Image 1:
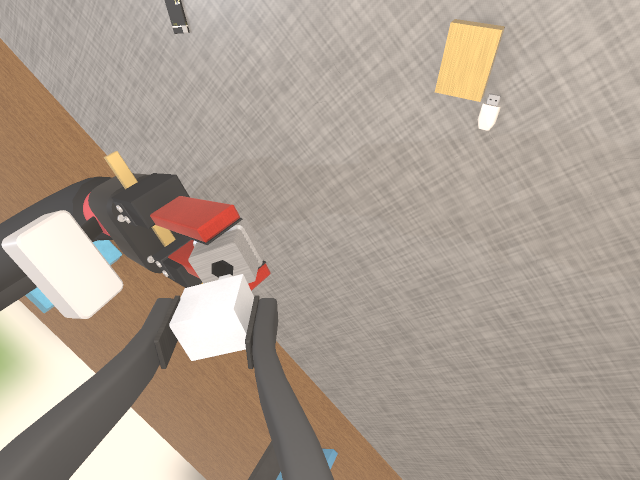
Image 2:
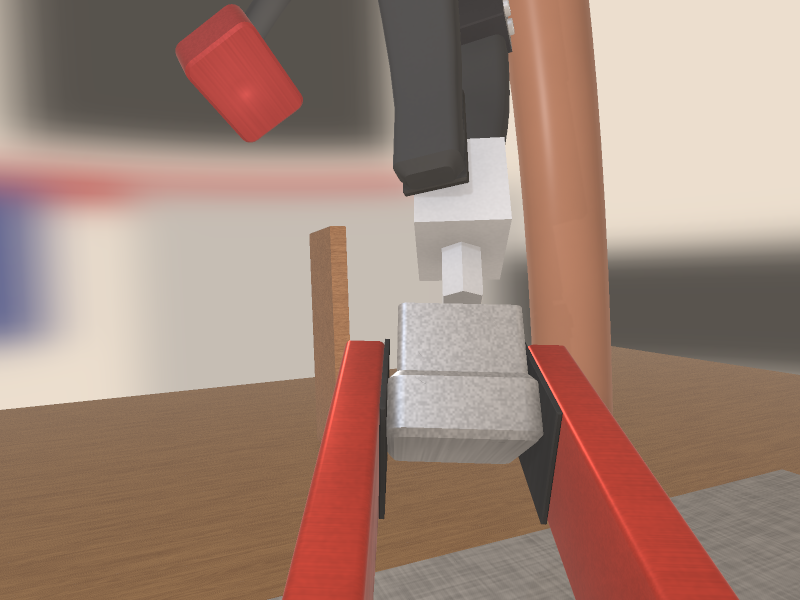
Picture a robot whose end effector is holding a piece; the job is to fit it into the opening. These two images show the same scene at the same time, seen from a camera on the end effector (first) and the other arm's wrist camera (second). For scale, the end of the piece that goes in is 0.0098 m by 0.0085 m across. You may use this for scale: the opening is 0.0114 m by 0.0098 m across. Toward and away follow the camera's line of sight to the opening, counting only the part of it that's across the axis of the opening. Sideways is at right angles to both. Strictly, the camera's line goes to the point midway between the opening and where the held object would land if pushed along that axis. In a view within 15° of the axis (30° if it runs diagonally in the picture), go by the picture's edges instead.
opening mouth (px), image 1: [222, 269]
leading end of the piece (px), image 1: [228, 282]
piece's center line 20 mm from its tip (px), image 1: [219, 312]
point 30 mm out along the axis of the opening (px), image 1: [207, 313]
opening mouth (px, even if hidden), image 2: [453, 329]
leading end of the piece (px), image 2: [462, 300]
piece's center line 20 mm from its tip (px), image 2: [459, 223]
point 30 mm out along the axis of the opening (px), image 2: [450, 207]
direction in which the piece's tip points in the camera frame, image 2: [-0.03, 0.90, -0.44]
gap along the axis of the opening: 8.3 mm
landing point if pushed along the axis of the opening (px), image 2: [463, 336]
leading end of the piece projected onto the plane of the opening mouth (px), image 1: [231, 271]

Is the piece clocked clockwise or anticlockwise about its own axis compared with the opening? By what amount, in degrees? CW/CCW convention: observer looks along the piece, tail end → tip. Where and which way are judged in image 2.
5 deg clockwise

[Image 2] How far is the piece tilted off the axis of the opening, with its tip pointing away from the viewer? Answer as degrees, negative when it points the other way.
0

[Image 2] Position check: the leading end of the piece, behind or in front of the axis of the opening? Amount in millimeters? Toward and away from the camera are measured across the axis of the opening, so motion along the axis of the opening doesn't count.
3.9 mm behind

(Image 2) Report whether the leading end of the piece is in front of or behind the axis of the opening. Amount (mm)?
3.9 mm behind
